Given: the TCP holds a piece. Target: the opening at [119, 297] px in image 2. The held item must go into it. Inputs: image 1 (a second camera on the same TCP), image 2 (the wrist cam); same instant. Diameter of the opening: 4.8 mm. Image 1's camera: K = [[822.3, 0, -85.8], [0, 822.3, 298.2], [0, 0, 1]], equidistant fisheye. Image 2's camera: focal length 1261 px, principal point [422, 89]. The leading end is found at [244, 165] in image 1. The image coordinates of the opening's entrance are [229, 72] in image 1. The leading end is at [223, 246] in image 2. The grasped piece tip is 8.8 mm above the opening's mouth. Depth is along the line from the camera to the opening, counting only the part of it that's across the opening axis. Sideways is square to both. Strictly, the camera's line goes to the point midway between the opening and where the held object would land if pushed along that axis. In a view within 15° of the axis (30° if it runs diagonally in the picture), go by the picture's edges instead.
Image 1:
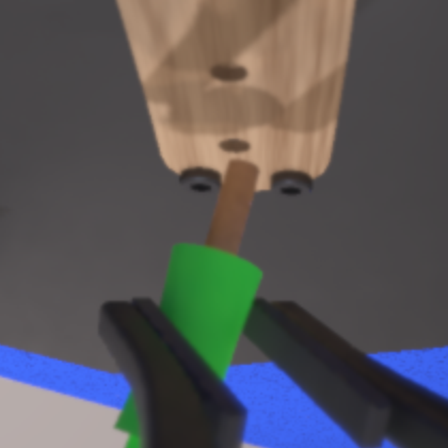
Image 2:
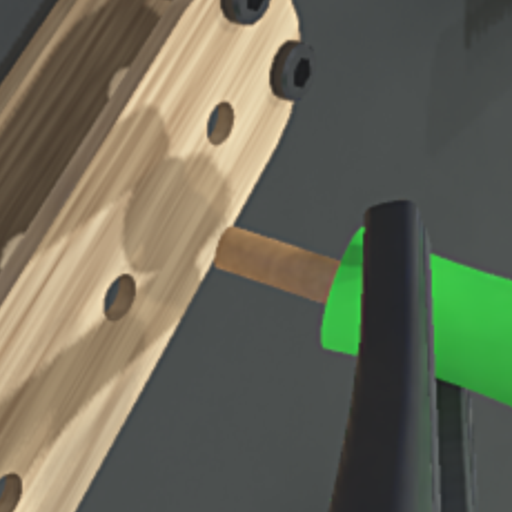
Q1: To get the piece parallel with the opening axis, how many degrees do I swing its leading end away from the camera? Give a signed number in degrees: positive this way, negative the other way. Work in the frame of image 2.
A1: 14

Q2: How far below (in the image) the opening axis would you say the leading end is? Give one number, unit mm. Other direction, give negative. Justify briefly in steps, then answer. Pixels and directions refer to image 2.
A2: Leading end at [223, 246], opening at [119, 297]
Gap along the axis ≈ 8.8 mm
Pushed straight in, it lands at [150, 222]
Its miss has a component of 80.8 px toward the top of the picture
Scale that way ≈ 10.48 px/mm
Offset = 80.8 / 10.48 = 7.7 mm
Final answer: -7.7
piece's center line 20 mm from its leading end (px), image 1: [199, 319]
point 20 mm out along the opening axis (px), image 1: [225, 230]
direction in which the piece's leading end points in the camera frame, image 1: [0.33, -0.94, 0.05]
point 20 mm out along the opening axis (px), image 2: [292, 360]
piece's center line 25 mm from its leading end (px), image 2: [472, 328]
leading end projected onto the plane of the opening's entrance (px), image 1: [244, 102]

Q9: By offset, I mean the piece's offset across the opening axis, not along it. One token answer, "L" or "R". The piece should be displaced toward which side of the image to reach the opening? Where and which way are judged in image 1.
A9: L

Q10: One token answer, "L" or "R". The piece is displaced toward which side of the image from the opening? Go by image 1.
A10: R

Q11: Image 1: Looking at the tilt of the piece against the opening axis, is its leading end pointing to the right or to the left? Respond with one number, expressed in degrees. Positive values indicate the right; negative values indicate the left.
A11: 13

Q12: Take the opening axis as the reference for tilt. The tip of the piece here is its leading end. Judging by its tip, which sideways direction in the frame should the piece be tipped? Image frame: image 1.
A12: Left
